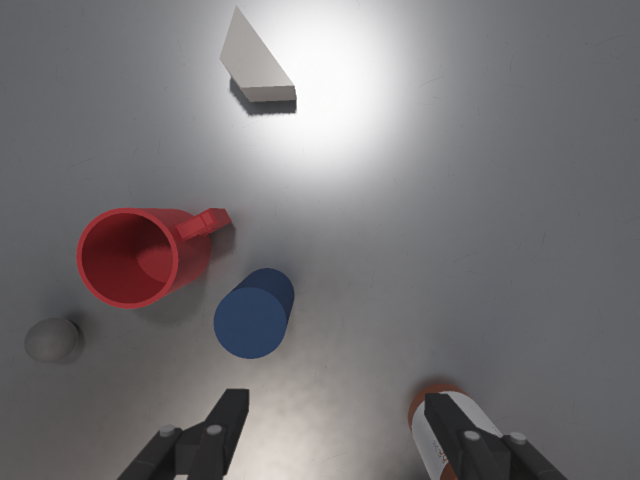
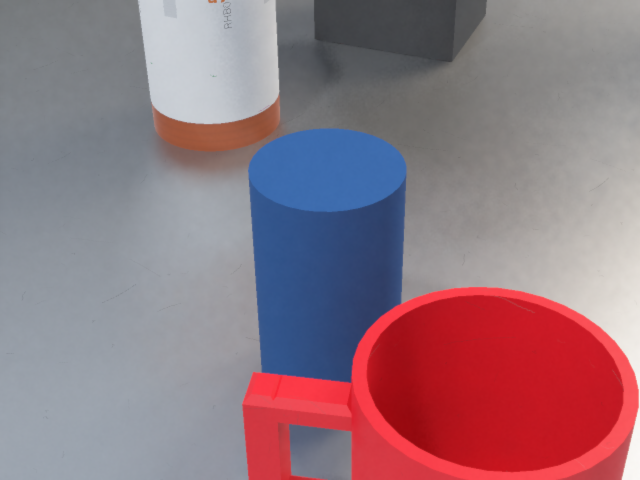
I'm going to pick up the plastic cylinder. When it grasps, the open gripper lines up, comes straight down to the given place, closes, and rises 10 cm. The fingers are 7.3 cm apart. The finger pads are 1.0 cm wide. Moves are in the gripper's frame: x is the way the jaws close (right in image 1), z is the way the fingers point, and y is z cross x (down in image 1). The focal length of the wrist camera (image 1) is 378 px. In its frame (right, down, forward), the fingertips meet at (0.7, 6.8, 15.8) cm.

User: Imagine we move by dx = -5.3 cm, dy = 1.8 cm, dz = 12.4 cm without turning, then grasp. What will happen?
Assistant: It slips out as the fingers close.

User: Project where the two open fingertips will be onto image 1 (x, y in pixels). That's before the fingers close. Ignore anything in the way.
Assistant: (208, 338) and (306, 341)

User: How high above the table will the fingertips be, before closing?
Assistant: 5.3 cm

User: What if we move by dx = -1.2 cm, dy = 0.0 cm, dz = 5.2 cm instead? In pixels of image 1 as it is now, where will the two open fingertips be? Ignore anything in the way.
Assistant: (244, 353) and (376, 356)

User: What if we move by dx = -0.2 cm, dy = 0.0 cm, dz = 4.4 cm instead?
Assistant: (259, 359) and (396, 362)
